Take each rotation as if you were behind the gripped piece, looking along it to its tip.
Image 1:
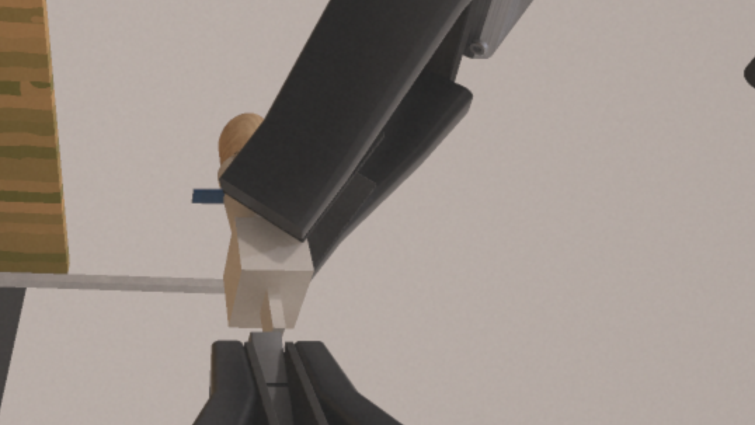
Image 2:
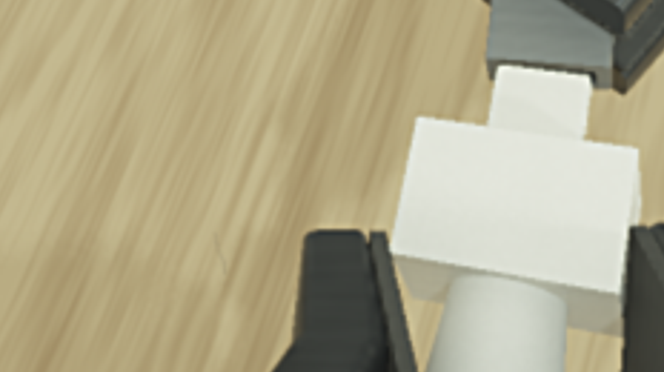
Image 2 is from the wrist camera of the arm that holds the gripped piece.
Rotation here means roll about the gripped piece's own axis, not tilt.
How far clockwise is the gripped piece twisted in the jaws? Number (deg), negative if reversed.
-15
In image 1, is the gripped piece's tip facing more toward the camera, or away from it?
Toward
